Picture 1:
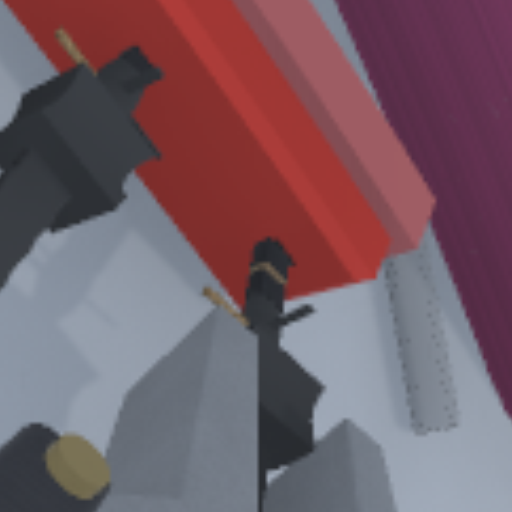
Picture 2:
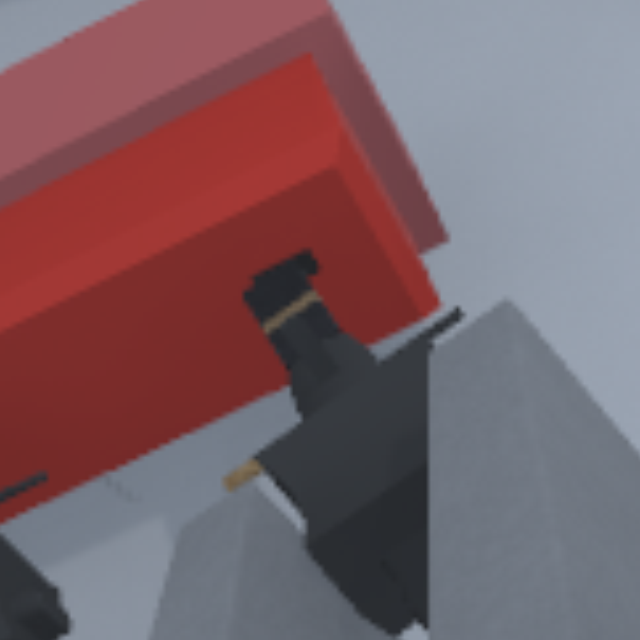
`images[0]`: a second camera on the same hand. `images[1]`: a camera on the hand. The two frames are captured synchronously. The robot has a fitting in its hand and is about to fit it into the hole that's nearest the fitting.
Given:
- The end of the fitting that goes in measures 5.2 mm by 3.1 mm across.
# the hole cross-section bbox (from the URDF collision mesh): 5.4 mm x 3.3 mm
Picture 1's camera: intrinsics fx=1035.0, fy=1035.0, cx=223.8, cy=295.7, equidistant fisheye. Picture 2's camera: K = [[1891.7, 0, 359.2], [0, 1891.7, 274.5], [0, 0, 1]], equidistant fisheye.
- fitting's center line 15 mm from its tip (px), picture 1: [260, 327]
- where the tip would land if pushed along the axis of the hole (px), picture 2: [272, 280]
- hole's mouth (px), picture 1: [278, 253]
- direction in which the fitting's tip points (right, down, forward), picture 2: [-0.36, -0.50, 0.79]
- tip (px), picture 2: [274, 287]
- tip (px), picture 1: [271, 250]
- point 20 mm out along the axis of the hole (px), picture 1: [227, 348]
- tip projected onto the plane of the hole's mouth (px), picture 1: [273, 247]
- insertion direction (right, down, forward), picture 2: [-0.29, -0.70, 0.65]
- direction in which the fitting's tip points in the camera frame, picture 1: [0.13, -0.72, 0.68]
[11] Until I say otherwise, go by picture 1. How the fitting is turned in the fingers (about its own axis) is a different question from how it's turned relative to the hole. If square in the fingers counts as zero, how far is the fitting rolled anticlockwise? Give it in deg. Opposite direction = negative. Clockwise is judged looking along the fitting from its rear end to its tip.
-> -11
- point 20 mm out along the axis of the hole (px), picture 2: [355, 458]
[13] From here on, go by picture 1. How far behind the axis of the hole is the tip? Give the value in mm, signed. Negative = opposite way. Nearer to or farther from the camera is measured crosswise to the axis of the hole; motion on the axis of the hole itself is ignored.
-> -1
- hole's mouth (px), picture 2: [286, 273]
